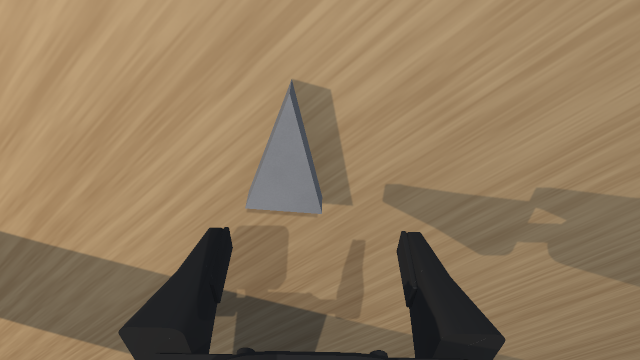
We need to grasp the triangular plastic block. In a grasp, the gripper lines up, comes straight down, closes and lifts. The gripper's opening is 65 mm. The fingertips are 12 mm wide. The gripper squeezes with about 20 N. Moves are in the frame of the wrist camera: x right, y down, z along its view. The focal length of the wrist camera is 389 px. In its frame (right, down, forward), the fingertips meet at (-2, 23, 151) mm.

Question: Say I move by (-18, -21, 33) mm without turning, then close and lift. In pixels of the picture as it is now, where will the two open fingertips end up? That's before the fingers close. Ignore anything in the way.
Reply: (208, 182) and (345, 186)

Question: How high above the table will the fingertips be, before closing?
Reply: 18 mm

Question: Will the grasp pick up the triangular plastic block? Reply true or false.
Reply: false

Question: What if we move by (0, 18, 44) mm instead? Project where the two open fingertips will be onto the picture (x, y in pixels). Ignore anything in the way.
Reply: (251, 260) and (380, 263)

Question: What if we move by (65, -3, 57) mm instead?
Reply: (377, 215) and (498, 218)
